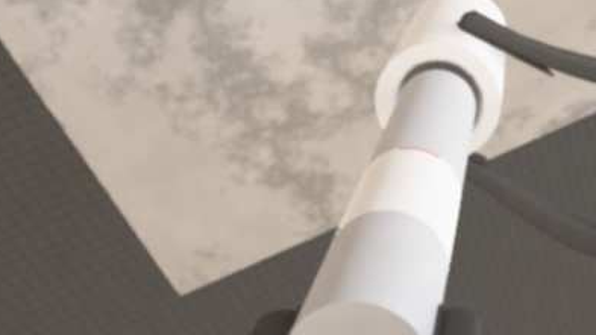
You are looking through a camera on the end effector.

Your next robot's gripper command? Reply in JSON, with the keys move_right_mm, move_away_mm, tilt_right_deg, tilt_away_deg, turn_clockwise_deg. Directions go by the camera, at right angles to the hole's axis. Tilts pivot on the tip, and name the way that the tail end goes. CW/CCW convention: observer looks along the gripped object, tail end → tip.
{"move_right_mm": 0.0, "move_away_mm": 0.2, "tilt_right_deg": 0, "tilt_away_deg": 0, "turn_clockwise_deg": 0}
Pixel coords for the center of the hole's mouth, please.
[438, 102]
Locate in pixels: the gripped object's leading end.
[437, 105]
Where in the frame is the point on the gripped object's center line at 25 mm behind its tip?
[425, 143]
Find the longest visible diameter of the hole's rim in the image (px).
86 px
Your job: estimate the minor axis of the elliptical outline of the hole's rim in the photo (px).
80 px
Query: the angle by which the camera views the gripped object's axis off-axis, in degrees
20 degrees
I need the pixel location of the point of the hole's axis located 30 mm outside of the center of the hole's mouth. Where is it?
[423, 149]
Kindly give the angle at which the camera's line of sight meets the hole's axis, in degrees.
20 degrees
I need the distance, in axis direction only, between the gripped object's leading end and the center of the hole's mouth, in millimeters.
2 mm
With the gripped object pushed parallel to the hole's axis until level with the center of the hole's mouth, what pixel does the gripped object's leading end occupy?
[438, 102]
